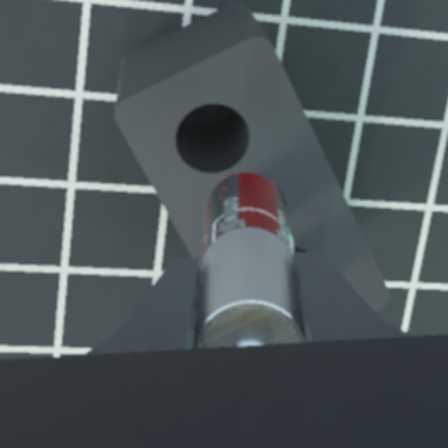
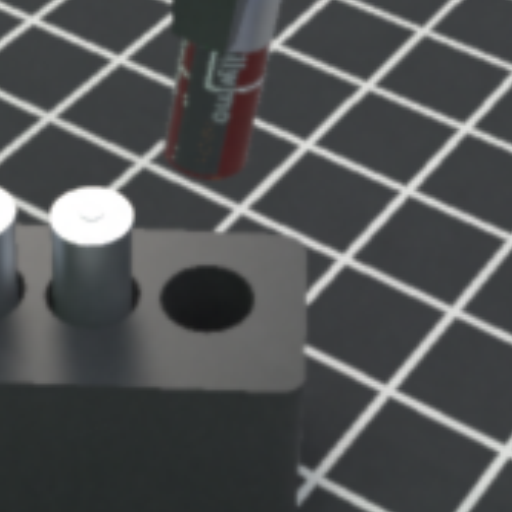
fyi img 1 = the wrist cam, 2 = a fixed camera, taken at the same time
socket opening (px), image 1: [212, 138]
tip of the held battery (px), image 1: [245, 208]
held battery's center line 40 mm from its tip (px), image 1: [249, 315]
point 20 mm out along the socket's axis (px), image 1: [220, 174]
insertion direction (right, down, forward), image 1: [-0.15, -0.26, 0.96]
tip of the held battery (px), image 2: [204, 154]
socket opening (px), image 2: [207, 298]
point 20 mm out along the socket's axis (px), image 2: [209, 215]
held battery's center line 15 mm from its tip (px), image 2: [218, 83]
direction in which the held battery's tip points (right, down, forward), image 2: [-0.18, 0.86, 0.48]
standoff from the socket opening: 37 mm
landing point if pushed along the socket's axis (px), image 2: [200, 309]
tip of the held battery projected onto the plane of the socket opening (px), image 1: [226, 137]
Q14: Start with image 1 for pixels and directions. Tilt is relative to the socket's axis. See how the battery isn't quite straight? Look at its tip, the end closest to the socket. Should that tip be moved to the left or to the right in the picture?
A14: Left
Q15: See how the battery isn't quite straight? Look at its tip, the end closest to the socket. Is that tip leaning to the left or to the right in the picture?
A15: Right
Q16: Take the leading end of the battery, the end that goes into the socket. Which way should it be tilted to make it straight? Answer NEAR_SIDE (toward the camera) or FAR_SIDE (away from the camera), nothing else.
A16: NEAR_SIDE
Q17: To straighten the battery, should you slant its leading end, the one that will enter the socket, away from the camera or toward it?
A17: toward
